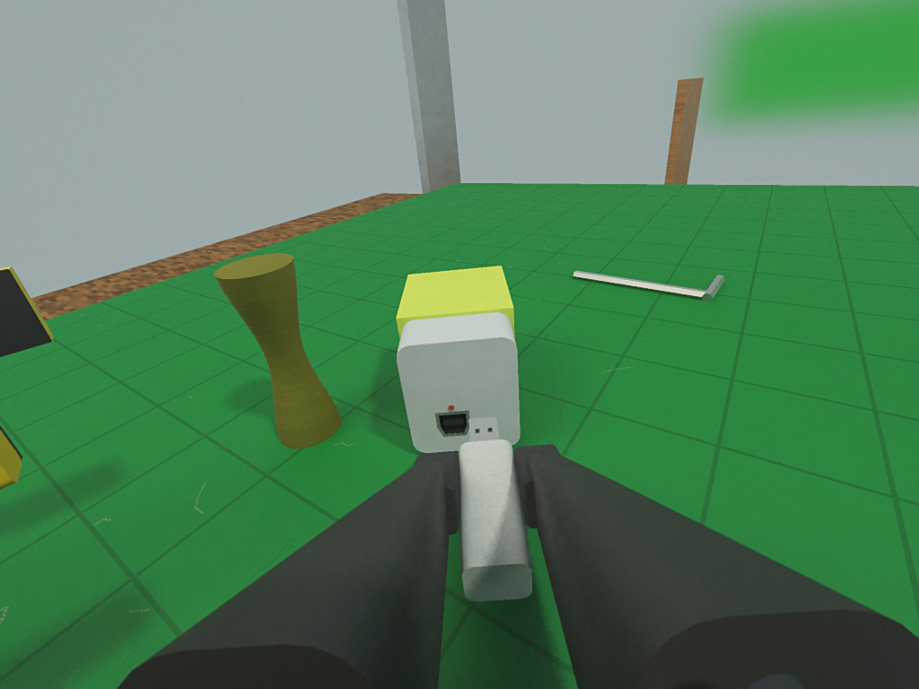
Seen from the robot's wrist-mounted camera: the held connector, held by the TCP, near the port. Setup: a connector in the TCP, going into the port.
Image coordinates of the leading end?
(483, 426)
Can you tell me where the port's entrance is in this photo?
(453, 424)
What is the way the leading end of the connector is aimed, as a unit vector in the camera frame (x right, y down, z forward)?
[-0.01, -0.49, 0.87]
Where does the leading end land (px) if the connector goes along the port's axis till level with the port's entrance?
(481, 408)
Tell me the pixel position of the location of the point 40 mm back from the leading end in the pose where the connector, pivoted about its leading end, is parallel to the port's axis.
(494, 551)
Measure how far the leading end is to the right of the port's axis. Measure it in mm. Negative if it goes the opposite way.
9.2
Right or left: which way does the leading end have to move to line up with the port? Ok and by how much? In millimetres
left, 9.2 mm
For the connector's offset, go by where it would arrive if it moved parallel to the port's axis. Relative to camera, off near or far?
Near
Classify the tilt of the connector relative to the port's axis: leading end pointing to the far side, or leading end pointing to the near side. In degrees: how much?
0°
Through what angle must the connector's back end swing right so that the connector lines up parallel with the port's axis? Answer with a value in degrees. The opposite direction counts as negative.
0
